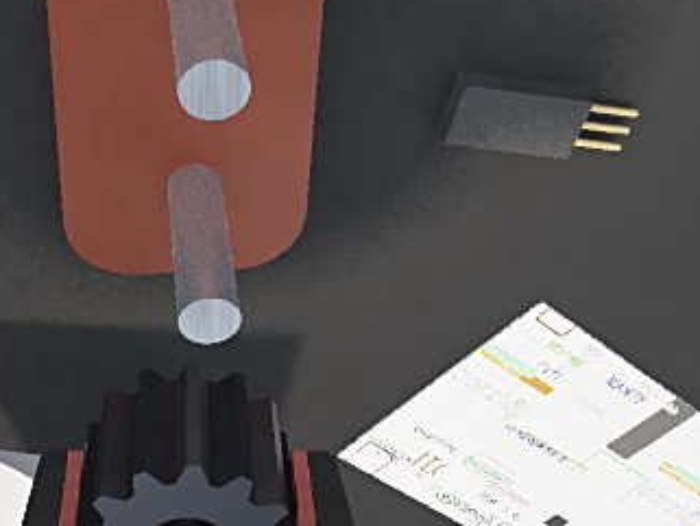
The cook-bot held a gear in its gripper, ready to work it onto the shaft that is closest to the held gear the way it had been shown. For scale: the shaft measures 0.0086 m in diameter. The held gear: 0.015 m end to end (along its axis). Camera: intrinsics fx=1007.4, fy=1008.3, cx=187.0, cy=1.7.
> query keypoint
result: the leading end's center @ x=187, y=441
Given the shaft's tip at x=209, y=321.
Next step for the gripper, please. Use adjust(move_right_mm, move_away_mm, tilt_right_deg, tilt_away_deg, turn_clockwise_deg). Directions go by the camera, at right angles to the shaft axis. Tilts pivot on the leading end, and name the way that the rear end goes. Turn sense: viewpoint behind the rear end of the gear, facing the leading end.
adjust(4.4, -2.6, 3, 8, 0)

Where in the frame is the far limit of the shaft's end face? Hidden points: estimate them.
x=211, y=343

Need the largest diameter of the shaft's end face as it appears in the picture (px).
63 px

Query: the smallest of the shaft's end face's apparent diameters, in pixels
44 px

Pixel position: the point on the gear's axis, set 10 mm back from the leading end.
x=187, y=509

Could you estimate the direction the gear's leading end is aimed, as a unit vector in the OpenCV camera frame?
[0.00, -0.37, 0.93]

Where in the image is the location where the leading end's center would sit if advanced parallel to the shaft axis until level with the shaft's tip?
x=178, y=338

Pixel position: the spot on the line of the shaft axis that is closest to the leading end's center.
x=221, y=424

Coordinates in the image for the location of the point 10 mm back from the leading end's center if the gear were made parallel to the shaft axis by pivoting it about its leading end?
x=192, y=518
